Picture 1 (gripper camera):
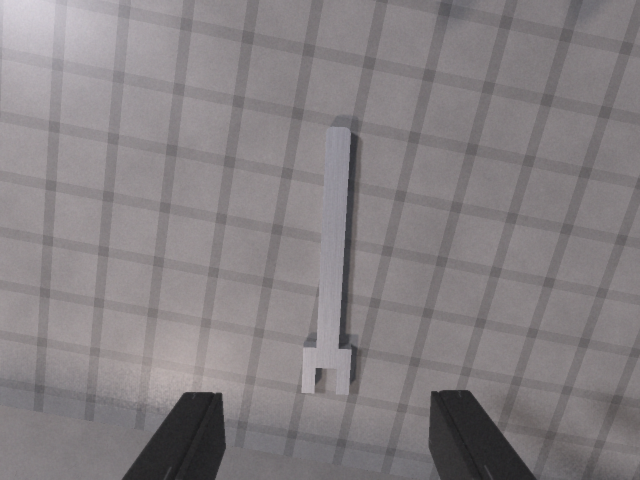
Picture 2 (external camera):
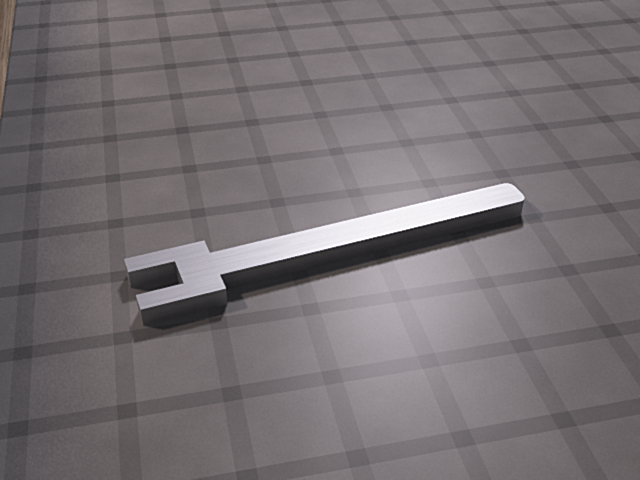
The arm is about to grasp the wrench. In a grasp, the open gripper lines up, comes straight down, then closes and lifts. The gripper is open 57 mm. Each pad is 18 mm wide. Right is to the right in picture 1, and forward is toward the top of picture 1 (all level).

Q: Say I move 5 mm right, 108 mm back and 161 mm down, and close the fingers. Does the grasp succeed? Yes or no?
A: No

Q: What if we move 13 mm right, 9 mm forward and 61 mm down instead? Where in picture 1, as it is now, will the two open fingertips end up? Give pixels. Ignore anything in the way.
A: [289, 309] and [421, 308]

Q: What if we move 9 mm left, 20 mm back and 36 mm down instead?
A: [227, 404] and [375, 403]

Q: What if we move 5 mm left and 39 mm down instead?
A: [237, 351] and [387, 350]
